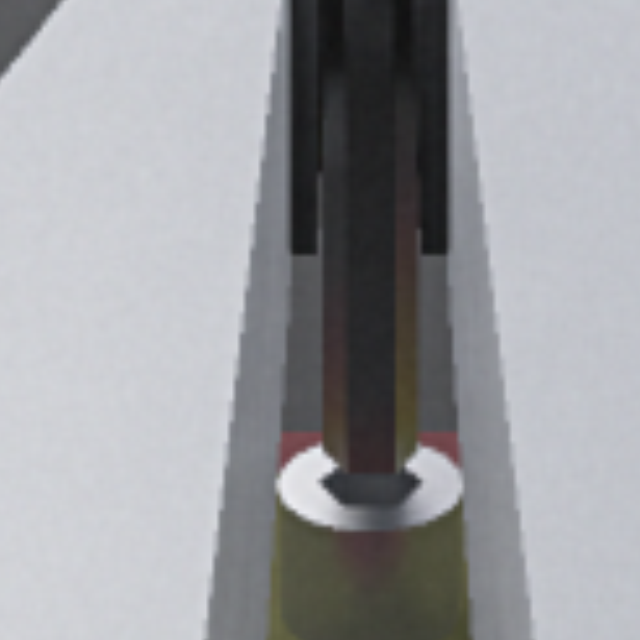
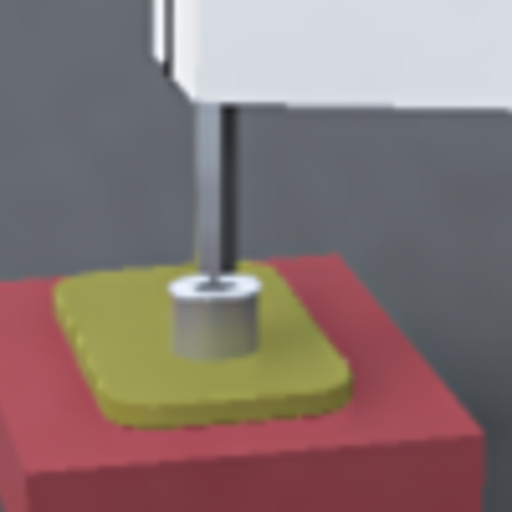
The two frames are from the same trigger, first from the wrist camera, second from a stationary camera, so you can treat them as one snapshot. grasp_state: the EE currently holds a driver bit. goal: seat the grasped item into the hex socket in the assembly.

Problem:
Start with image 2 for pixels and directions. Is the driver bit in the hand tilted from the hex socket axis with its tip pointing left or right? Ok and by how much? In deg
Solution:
0 degrees
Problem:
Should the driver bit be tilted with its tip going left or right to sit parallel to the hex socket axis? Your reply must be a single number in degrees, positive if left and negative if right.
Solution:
0
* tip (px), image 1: x=370, y=458
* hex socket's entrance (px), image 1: x=370, y=482
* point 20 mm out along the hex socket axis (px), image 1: x=370, y=164
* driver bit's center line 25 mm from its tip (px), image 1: x=369, y=57
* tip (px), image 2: x=216, y=273
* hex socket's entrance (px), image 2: x=215, y=286
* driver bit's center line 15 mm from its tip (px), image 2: x=215, y=151
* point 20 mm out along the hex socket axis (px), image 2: x=213, y=123
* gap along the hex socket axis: 1.6 mm
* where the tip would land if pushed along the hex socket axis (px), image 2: x=216, y=286
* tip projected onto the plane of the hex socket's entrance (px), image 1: x=370, y=484
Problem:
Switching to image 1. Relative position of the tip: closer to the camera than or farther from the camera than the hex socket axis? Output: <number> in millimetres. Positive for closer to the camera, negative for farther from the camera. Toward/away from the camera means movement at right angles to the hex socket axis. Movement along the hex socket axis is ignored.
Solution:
0.2
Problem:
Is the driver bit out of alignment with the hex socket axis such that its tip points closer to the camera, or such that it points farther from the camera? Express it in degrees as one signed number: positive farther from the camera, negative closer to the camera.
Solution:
0
